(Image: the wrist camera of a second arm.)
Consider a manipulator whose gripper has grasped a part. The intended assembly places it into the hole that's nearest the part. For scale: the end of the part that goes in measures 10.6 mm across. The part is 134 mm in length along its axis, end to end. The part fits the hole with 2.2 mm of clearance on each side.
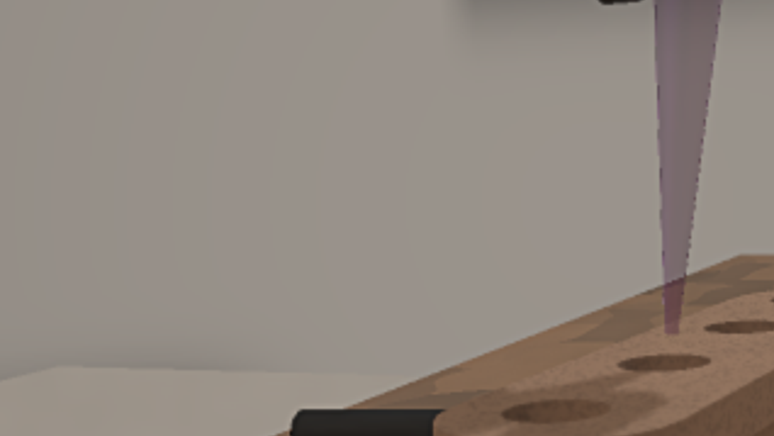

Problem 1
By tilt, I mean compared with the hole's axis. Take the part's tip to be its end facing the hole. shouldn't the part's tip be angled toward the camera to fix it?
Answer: yes

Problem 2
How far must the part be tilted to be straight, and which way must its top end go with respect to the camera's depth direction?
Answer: 5.8 degrees, top end away from the camera

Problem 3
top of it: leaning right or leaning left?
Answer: right

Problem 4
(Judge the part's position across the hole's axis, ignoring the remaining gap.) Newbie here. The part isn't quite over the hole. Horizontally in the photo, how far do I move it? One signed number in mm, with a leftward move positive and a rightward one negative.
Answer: +1.4 mm
